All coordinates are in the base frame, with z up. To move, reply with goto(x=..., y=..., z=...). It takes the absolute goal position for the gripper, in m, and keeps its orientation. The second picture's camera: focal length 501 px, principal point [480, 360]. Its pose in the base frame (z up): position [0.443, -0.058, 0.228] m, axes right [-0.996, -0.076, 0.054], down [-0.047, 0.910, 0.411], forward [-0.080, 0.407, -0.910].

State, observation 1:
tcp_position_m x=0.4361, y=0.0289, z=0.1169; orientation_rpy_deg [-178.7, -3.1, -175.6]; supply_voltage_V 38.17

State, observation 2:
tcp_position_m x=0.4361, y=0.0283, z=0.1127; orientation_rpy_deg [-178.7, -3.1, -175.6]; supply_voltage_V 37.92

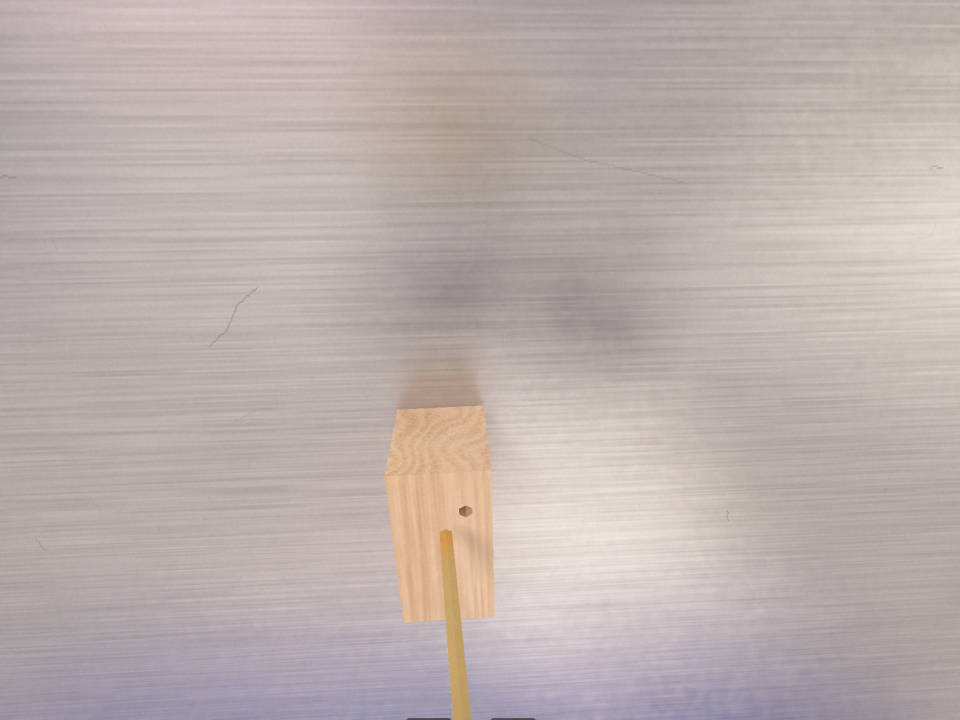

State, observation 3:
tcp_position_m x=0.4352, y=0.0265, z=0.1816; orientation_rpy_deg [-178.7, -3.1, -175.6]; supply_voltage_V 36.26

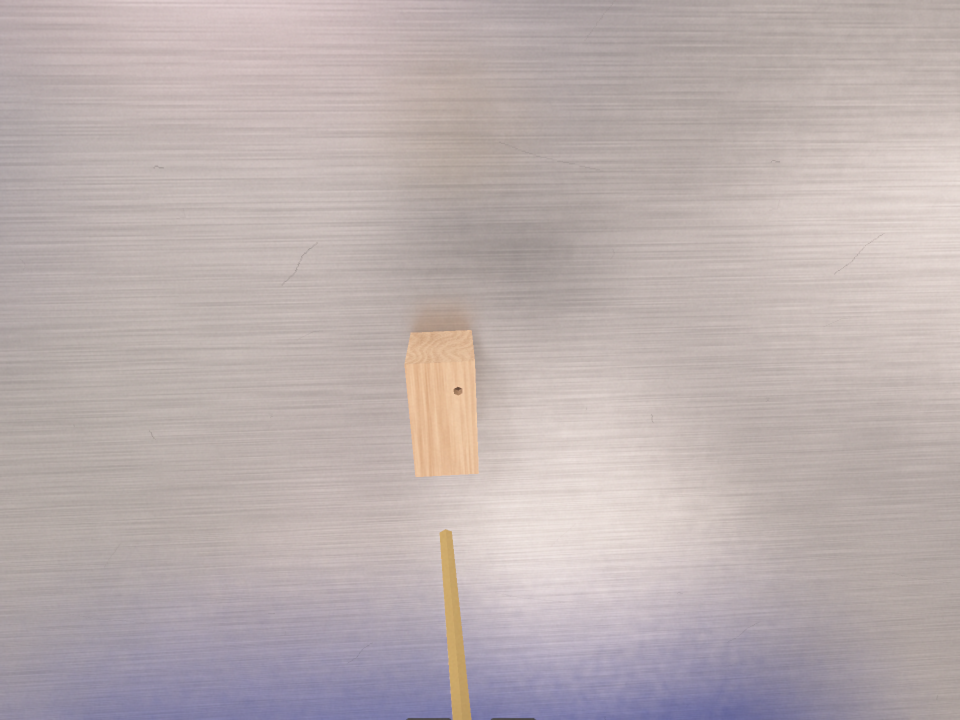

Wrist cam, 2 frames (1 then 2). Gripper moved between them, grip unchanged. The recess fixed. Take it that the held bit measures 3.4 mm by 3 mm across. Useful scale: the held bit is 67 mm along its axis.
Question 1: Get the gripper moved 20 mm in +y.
goto(x=0.4352, y=0.0465, z=0.1816)
